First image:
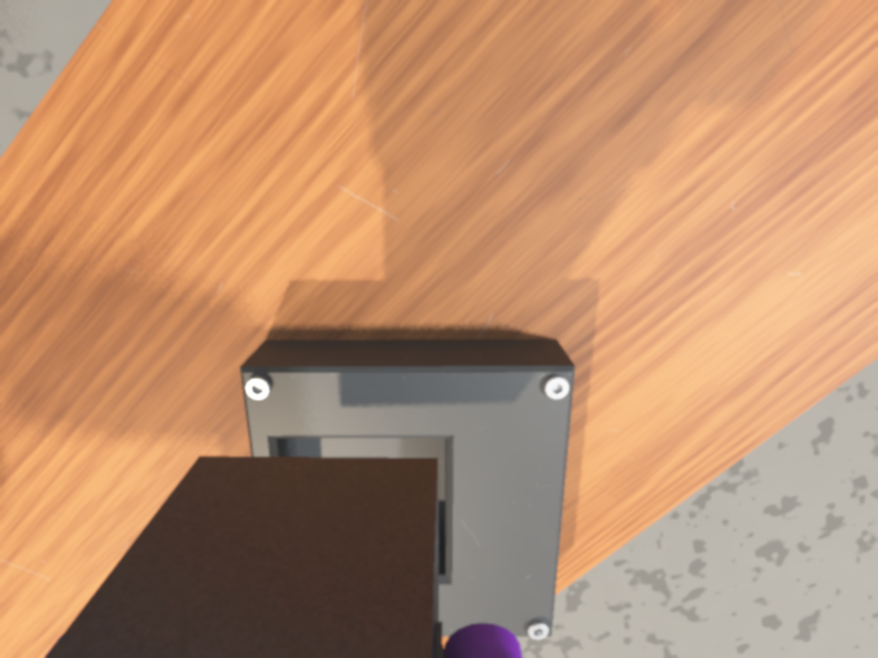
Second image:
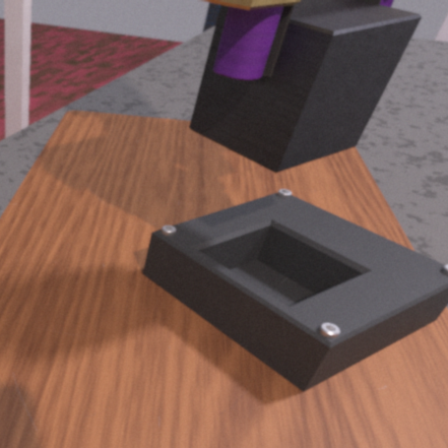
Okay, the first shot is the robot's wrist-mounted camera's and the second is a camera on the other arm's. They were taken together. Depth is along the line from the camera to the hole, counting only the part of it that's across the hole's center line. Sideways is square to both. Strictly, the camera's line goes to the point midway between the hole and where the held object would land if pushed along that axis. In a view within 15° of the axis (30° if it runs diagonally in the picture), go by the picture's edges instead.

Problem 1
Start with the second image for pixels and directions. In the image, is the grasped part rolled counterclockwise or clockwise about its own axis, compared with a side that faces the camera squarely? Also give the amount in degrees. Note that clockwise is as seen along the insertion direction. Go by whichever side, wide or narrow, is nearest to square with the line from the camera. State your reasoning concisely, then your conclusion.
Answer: Across its leading end, its midline runs from [229, 120] to [315, 160]
Square to the camera, that would run from [214, 128] to [327, 149]
So it's rolled about 33° clockwise
Answer: 33° clockwise
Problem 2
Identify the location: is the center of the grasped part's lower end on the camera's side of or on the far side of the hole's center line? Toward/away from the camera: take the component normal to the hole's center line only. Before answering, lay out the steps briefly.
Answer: The second image: leading end at [269, 138], hole at [279, 258]
The first image: leading end at [328, 548], hole at [364, 514]
Let g be the gap along the axis, d the offset away from the second image's camera, and s the offset to the right in the second image
s ≈ -21.7 mm
In the second image it looks 44.9 mm out along the axis: 0.89 g + 0.46 d + 0.02 s = 44.9
In the first image it looks 8.1 mm out along the axis: 0.61 g - 0.55 d + 0.58 s = 8.1
Solving: g = 44.7 mm, d = 12.0 mm
Answer: Far side
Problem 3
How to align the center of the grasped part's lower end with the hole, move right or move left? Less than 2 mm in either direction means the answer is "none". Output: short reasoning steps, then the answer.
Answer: Leading end at [269, 138], hole at [279, 258]
Gap along the axis ≈ 44.9 mm
Pushed straight in, it lands at [235, 235]
Its miss has a component of 49.2 px left
Scale that way ≈ 2.26 px/mm
Offset = 49.2 / 2.26 = 21.8 mm
Answer: Right
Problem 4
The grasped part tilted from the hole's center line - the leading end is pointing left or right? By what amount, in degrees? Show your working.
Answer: Leading end at [269, 138]
30 mm back along its center line: [300, 58]
If it were straight, that would be at [298, 56]
The difference has a component of 2.7 px right
At about 2.82 px/mm, that's 2.7 / 2.82 = 1.0 mm
Its tail end leans asin(1.0 / 30) = 2° that way, so its leading end points left
Answer: 2° left
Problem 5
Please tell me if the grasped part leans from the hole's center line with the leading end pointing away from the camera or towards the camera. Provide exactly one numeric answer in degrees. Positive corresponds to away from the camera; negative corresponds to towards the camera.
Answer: 3
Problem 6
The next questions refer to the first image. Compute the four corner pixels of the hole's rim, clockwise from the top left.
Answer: [274, 441], [446, 441], [446, 579], [289, 580]
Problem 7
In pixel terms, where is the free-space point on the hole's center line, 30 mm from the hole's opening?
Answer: [349, 587]
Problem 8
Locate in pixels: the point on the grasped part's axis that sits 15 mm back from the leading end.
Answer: [311, 605]
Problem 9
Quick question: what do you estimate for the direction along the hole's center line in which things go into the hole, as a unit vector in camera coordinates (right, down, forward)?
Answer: [0.00, -0.32, 0.95]
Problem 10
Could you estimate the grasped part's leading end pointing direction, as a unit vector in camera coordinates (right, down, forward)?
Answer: [0.03, -0.37, 0.93]
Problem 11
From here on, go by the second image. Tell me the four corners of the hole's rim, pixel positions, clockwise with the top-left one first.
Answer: [198, 247], [271, 221], [365, 269], [288, 303]
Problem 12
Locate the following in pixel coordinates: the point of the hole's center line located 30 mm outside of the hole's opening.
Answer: [306, 194]
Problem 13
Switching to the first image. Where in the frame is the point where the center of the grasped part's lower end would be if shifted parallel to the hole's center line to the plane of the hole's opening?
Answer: [357, 443]
